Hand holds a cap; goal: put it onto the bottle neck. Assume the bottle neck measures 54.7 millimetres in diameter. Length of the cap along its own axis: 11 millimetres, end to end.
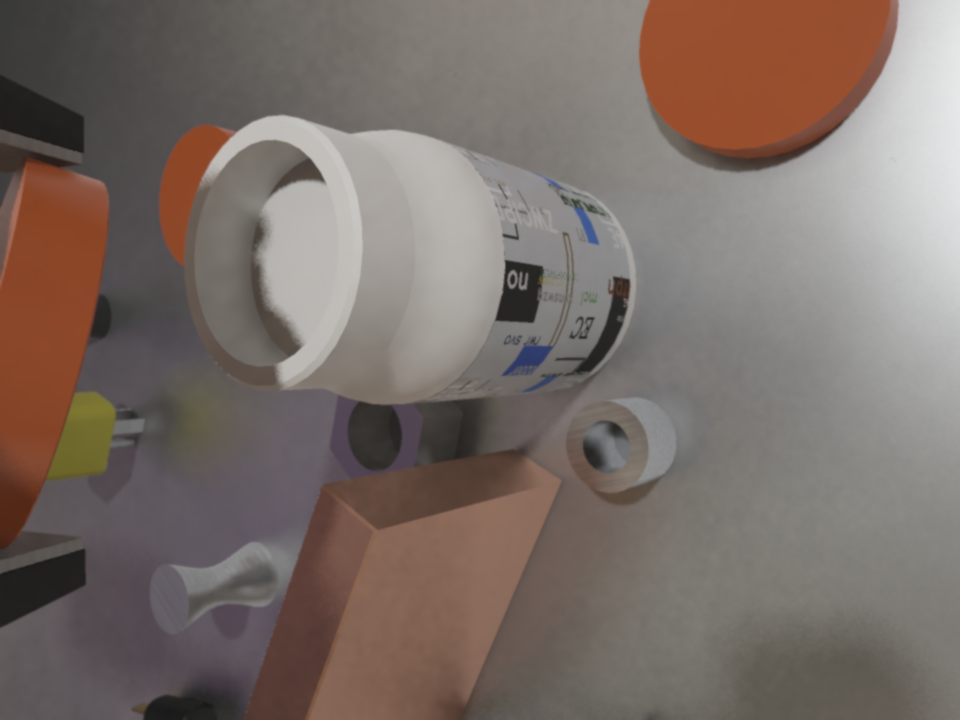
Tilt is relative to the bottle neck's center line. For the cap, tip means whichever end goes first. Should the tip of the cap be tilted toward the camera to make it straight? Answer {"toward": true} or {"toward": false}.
{"toward": false}
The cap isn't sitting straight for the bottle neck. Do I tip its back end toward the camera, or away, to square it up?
Toward
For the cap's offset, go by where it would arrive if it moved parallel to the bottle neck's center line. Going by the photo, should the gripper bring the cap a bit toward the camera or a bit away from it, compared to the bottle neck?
A bit toward the camera, 4 mm.
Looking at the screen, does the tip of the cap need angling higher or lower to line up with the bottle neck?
Higher
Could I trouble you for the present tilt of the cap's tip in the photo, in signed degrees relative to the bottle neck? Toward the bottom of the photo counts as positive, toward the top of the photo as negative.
+12.2°
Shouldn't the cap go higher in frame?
Yes
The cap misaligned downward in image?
Yes
